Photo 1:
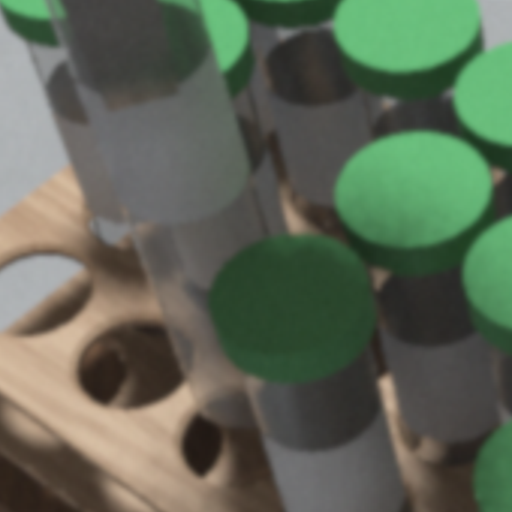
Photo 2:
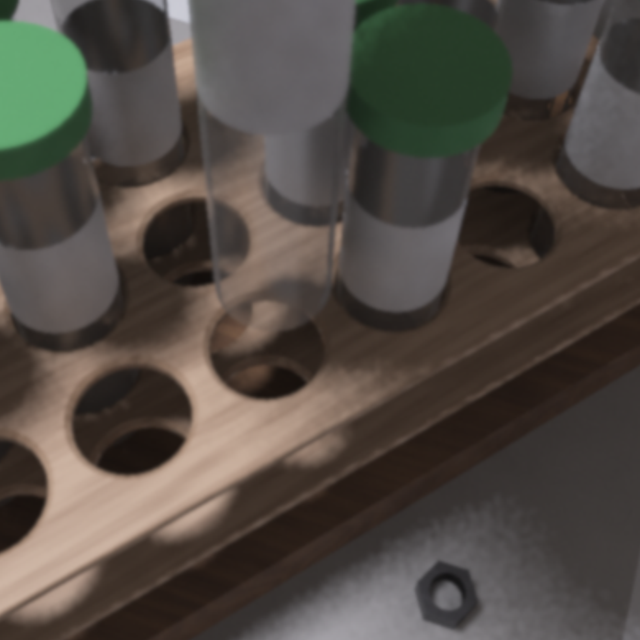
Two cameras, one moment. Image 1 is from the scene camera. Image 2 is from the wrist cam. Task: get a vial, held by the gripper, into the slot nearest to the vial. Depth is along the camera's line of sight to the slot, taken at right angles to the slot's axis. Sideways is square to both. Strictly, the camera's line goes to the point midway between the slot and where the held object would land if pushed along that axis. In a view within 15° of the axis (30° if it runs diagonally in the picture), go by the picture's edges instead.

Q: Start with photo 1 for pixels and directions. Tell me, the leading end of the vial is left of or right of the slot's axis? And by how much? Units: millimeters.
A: right, 5.2 mm

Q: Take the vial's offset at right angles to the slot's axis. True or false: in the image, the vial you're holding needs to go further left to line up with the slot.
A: True

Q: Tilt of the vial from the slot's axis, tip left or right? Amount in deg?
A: right, 1°
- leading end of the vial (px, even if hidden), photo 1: (252, 384)
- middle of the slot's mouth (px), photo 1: (239, 434)
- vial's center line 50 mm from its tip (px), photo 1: (192, 206)
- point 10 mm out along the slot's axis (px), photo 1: (229, 403)
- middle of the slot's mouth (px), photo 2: (266, 344)
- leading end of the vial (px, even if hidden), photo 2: (273, 282)
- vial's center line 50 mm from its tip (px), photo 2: (272, 112)
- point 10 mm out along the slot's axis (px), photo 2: (266, 319)
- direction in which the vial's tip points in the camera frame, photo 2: [-0.02, 0.56, 0.83]
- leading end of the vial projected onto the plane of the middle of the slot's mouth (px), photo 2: (273, 321)
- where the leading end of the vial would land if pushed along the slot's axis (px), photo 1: (267, 431)

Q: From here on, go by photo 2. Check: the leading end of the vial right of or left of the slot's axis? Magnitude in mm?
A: right, 1.3 mm

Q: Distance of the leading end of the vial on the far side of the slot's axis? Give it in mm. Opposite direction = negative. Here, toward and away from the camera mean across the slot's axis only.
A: 5.2

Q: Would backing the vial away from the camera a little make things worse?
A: Yes
